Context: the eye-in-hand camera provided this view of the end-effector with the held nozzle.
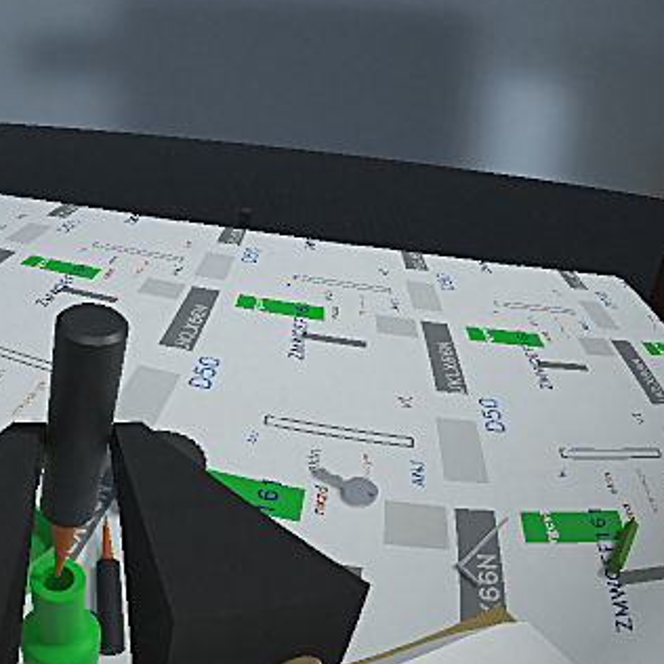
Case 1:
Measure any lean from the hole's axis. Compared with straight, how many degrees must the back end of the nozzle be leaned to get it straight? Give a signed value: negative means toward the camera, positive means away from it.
+2°
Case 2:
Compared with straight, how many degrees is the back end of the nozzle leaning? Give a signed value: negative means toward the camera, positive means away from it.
-2°
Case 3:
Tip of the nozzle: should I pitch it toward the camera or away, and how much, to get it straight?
Toward, 2°
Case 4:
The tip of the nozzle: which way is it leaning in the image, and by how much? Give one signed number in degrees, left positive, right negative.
5°
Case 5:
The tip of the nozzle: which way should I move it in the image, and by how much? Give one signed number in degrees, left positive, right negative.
-5°
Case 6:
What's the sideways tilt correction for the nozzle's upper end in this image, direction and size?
Left, 5°
